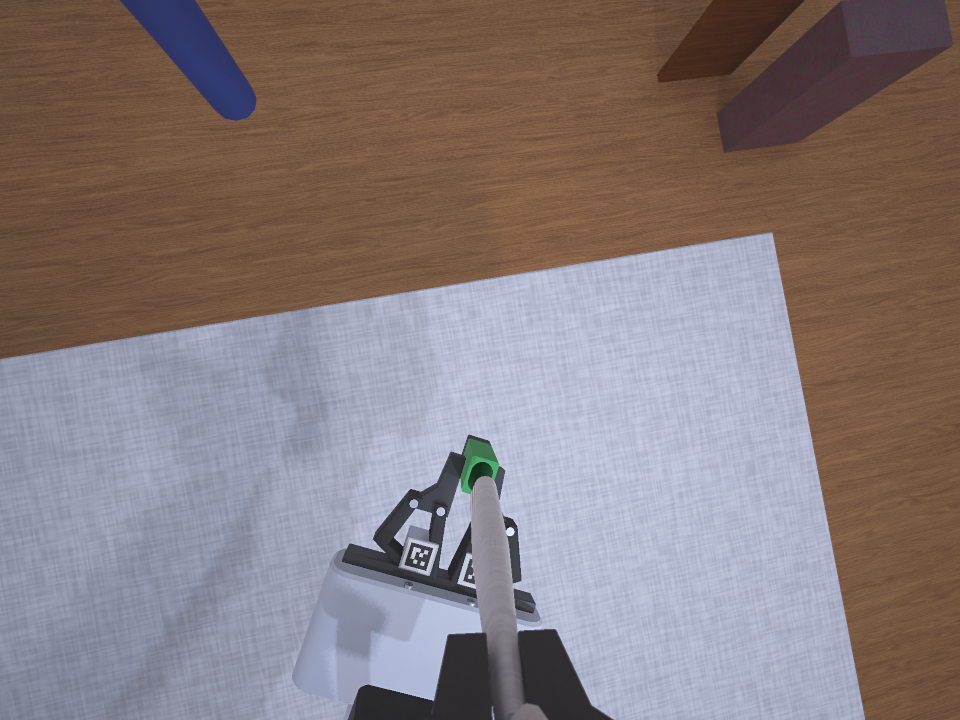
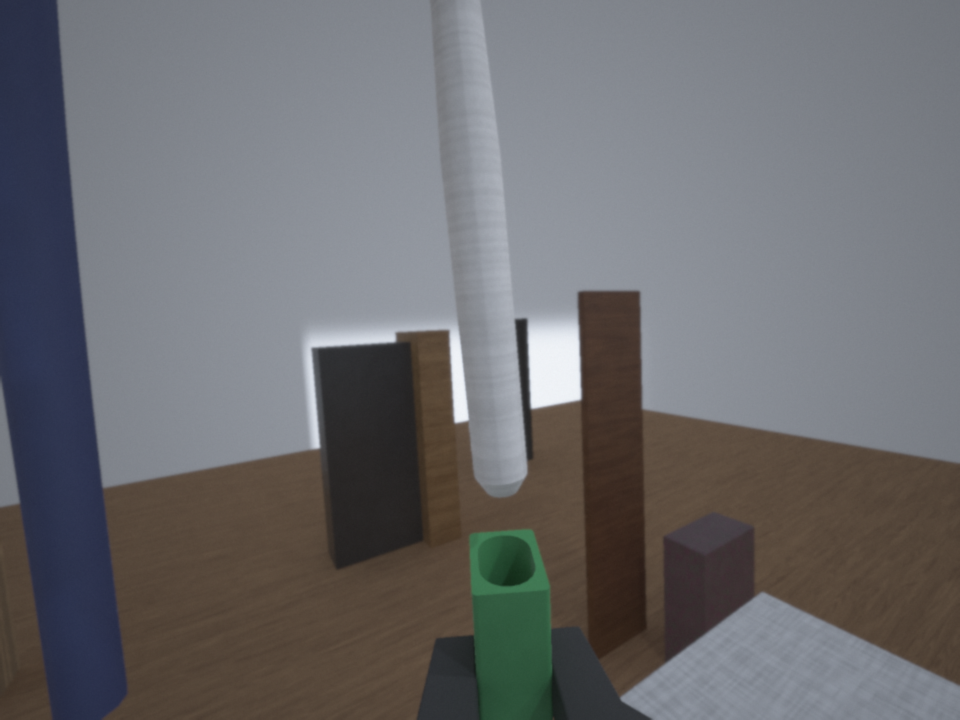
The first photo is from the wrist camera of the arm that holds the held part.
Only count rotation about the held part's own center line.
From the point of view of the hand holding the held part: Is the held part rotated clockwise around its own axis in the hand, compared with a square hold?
Yes
